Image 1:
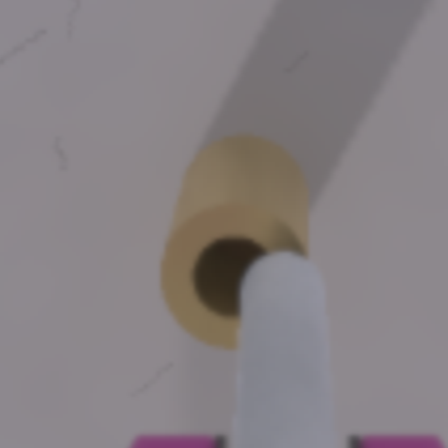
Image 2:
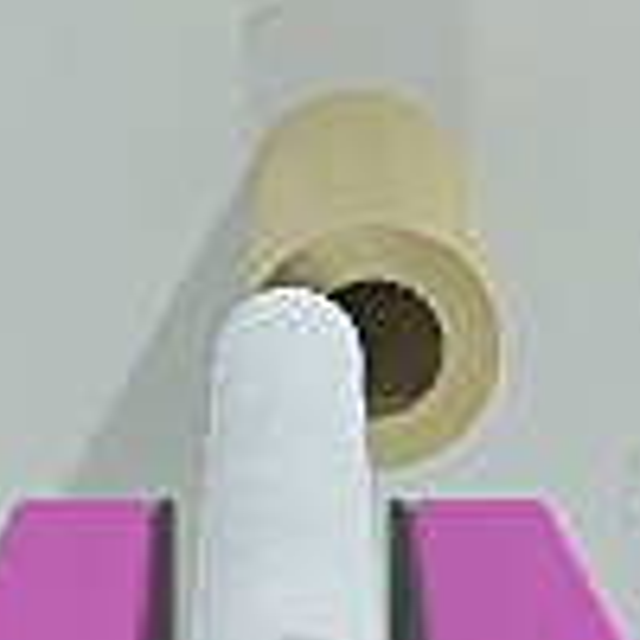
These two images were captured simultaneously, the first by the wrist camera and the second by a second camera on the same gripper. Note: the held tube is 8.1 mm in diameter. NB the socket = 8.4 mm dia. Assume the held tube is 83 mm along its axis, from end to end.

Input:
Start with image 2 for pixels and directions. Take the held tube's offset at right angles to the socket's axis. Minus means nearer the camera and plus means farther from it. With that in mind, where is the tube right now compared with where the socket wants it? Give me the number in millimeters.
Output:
-0.9 mm
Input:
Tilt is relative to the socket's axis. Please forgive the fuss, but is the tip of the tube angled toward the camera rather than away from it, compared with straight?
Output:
No
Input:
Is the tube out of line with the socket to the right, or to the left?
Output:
left
